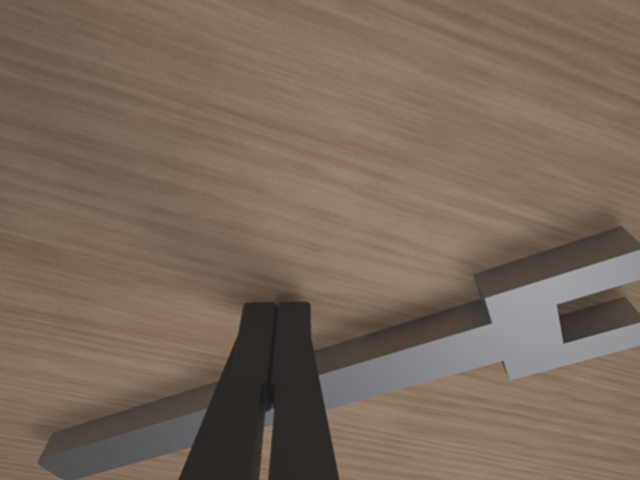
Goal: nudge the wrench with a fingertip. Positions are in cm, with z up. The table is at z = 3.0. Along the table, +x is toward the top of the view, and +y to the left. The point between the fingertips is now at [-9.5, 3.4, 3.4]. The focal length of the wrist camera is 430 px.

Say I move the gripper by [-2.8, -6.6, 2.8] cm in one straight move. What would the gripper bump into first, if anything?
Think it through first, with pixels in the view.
Path of the gripper's tip: [278, 316] to [541, 472]
Height above the table: 0.4 cm to 3.2 cm
Nothing is in the way.
Answer: Nothing

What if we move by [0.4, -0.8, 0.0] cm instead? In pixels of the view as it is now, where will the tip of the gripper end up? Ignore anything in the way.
[307, 303]

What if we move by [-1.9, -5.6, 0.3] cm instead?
[476, 369]
